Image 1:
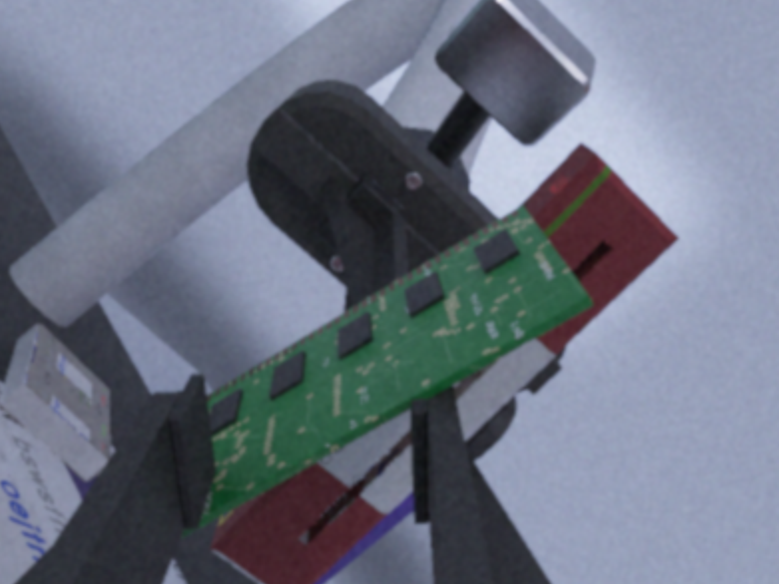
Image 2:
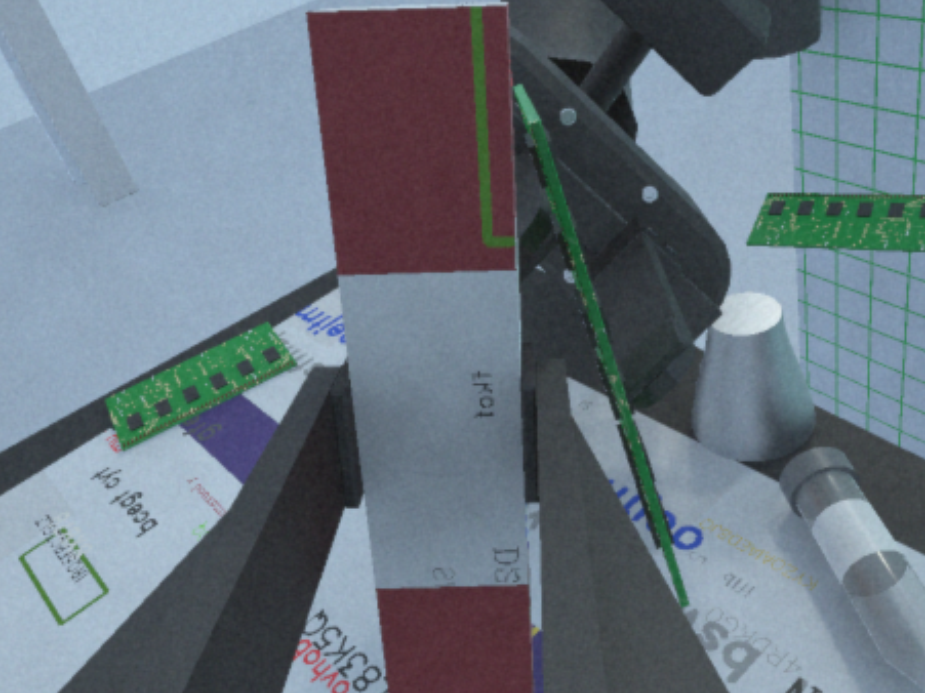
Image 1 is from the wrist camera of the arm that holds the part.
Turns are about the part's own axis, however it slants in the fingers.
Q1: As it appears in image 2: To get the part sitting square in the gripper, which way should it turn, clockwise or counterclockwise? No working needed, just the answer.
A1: counterclockwise
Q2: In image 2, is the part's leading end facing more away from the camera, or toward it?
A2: toward
